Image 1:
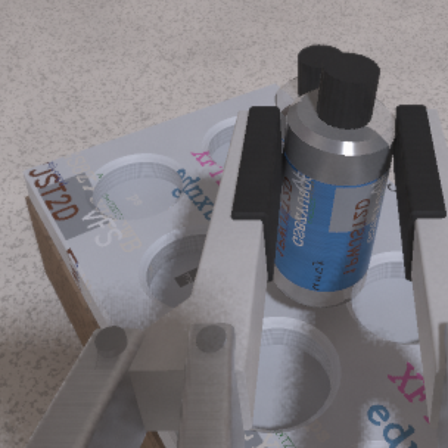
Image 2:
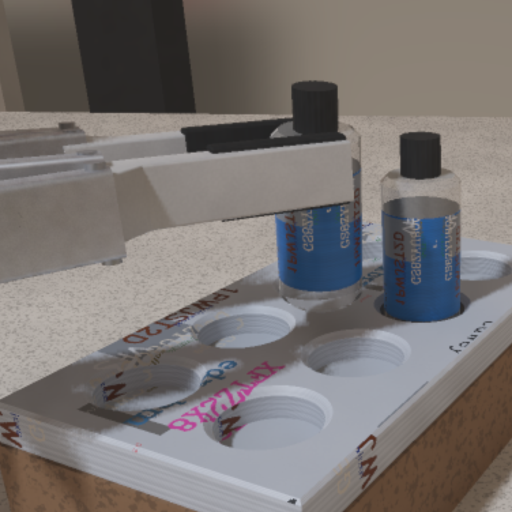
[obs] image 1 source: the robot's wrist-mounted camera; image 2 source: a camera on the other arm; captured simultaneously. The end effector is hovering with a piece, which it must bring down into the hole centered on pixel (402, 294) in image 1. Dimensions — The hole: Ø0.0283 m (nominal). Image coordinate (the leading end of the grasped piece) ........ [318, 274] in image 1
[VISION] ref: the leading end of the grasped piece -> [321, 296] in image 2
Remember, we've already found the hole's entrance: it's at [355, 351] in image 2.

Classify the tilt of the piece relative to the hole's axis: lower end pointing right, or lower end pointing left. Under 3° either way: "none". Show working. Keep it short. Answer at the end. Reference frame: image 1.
Lower end at [318, 274]
50 mm back along its center line: [342, 121]
If it were straight, that would be at [323, 120]
The difference has a component of 19.0 px right
At about 4.44 px/mm, that's 19.0 / 4.44 = 4.3 mm
Its back end leans asin(4.3 / 50) = 5° that way, so its lower end points left
Answer: left

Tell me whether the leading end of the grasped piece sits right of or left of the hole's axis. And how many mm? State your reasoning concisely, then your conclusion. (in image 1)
Lower end at [318, 274], hole at [402, 294]
Gap along the axis ≈ 9.2 mm
Pushed straight in, it lands at [317, 297]
Its miss has a component of 85.2 px left
Scale that way ≈ 3.68 px/mm
Offset = 85.2 / 3.68 = 23.2 mm
Answer: left, 23.2 mm

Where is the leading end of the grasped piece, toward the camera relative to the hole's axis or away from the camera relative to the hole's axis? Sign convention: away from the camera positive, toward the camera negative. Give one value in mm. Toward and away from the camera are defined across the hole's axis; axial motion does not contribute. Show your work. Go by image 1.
Image 1: lower end at [318, 274], hole at [402, 294]
Image 2: lower end at [321, 296], hole at [355, 351]
Let g be the gap along the axis, d the offset away from image 1's camera, and s the offset to the right in image 1
s ≈ -23.2 mm
In image 1 it looks 1.5 mm out along the axis: 0.66 g + 0.75 d + 0.07 s = 1.5
In image 2 it looks -9.8 mm across the axis (right is positive): 0.97 d + 0.25 s = -9.8
Solving: g = 9.4 mm, d = -4.1 mm
Answer: -4.1

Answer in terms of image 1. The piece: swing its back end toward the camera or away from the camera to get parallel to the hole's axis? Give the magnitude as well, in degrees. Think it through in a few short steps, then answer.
If it were straight, the piece would be seen about 42° from end-on
It's seen about 42° from end-on
Its back end leans 42 - 42 = 0°
Answer: 0°
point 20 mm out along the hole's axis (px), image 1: [410, 242]
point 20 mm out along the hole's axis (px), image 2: [352, 288]
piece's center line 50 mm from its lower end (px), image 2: [316, 137]
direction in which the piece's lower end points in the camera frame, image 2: [-0.04, 0.88, 0.48]
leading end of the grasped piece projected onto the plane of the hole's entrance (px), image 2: [323, 323]

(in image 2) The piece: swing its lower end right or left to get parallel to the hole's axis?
right

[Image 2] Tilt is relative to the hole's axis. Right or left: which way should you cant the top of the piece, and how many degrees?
Left, 2 degrees
